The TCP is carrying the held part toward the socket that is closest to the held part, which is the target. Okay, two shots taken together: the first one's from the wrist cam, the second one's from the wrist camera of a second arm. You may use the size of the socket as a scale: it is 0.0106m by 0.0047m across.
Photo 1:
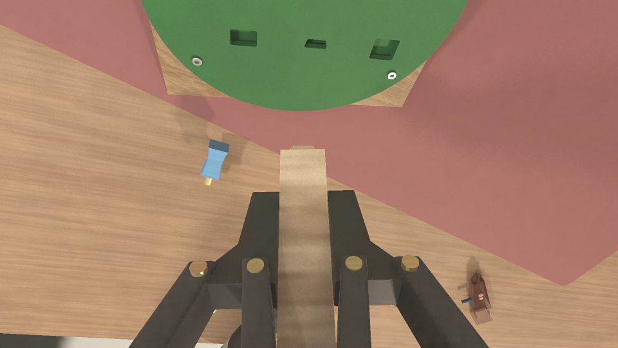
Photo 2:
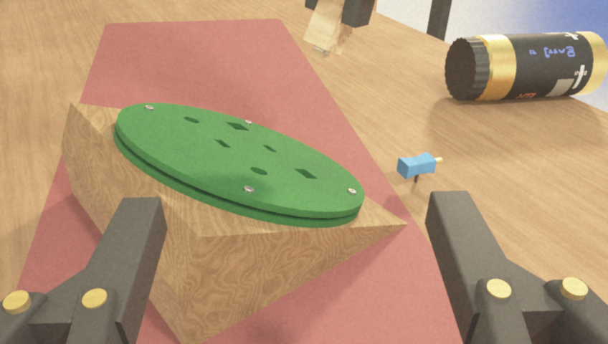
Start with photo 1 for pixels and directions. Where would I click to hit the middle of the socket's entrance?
(316, 44)

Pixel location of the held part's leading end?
(302, 149)

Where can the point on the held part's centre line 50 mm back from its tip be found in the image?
(305, 280)

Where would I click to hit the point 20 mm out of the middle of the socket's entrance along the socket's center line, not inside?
(319, 74)

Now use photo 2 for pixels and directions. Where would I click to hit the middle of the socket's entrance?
(269, 148)

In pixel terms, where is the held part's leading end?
(318, 56)

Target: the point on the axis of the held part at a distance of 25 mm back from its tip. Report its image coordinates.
(336, 11)

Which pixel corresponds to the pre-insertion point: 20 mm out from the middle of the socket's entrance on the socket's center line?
(280, 116)

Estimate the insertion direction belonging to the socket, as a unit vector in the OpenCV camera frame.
[-0.34, 0.90, 0.28]

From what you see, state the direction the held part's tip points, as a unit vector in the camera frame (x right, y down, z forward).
[-0.38, 0.88, 0.29]

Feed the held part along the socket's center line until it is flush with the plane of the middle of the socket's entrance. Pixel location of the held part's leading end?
(282, 155)

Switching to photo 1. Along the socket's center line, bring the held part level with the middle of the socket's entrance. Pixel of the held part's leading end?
(295, 46)

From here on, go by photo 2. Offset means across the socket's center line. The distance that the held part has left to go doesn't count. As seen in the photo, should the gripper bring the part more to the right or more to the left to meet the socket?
It should bring it more to the left.

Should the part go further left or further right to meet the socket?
left

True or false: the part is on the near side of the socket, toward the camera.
True

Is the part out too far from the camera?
No

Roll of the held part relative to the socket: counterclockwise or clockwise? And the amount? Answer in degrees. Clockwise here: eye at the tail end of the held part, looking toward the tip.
Counterclockwise, 8°

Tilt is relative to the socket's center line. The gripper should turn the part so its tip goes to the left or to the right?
So the tip goes to the right.

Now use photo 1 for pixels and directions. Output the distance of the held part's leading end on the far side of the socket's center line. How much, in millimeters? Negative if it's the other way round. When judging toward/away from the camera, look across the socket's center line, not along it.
0.2

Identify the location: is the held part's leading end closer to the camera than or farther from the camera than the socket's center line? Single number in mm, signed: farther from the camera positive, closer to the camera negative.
0.2
